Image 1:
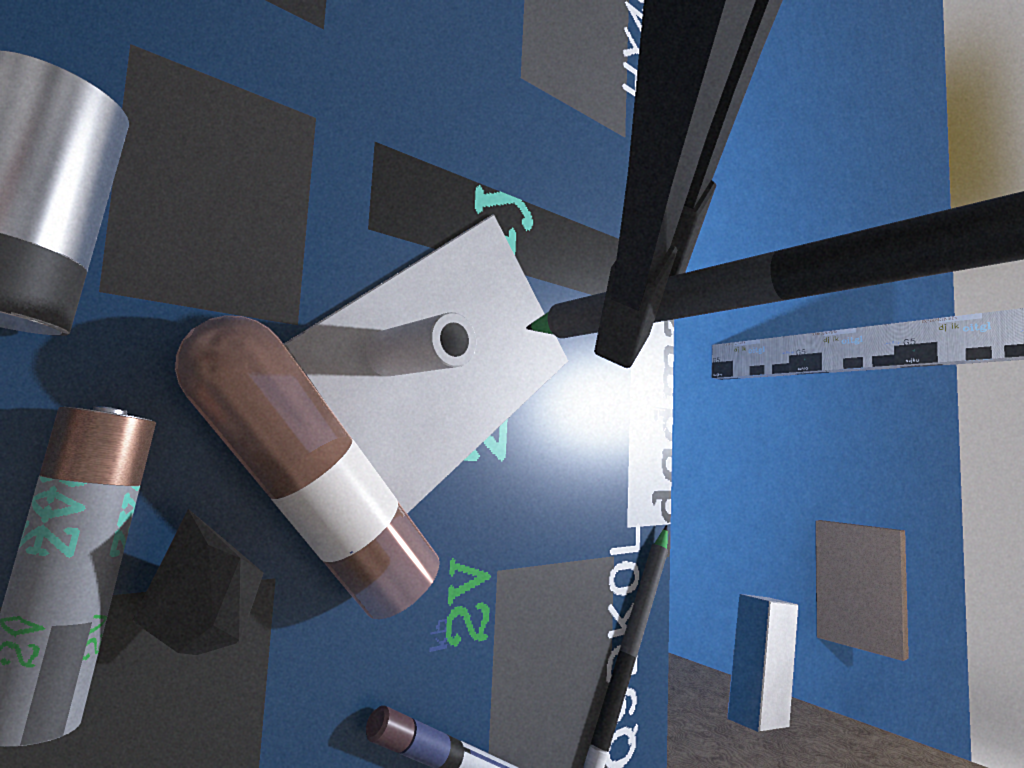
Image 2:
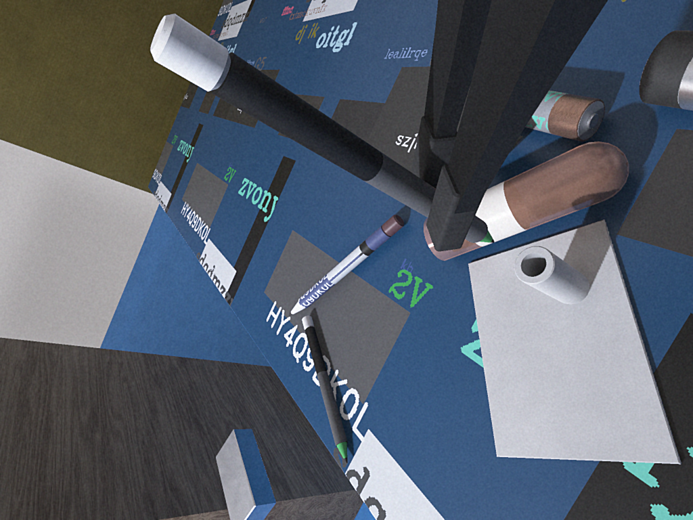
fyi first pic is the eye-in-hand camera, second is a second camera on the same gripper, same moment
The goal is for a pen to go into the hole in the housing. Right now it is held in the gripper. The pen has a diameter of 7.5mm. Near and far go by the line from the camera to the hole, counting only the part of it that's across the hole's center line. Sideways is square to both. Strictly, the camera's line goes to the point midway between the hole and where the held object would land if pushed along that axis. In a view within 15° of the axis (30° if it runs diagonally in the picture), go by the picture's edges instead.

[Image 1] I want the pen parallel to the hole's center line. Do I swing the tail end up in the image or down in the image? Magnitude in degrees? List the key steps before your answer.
Leading end at (527, 327)
50 mm back along its center line: (733, 285)
If it were straight, that would be at (733, 286)
The difference has a component of 1.6 px up in the image
At about 6.36 px/mm, that's 1.6 / 6.36 = 0.3 mm
Its tail end leans asin(0.3 / 50) = 0° that way
Answer: 0 degrees
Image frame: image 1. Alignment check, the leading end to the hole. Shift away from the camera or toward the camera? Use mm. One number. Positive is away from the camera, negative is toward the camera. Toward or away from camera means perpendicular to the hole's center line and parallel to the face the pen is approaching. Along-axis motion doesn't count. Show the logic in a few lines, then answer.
Image 1: leading end at (527, 327), hole at (454, 339)
Image 2: leading end at (493, 241), hole at (533, 264)
Let g be the gap along the axis, d the offset away from image 1's camera, and s the offset downward in image 1
s ≈ 0.7 mm
In image 1 it looks 16.4 mm out along the axis: 0.57 g + 0.82 d = 16.4
In image 2 it looks 13.7 mm out along the axis: 0.46 g - 0.4 d + 0.79 s = 13.7
Solving: g = 28.7 mm, d = 0.1 mm
Answer: -0.1
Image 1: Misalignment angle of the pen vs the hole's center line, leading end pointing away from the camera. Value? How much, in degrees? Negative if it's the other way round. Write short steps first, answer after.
If it were straight, the pen would be seen about 42° from end-on
It's seen about 42° from end-on
Its tail end leans 42 - 42 = 0°
Answer: 0
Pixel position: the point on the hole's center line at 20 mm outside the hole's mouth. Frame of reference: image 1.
(501, 329)
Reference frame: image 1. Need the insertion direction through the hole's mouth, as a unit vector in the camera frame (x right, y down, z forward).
[-0.63, 0.05, 0.77]
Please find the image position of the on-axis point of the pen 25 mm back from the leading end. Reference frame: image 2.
(450, 215)
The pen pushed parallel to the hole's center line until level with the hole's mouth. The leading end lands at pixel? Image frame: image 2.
(531, 264)
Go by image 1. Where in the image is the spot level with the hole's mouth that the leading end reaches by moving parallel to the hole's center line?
(455, 342)
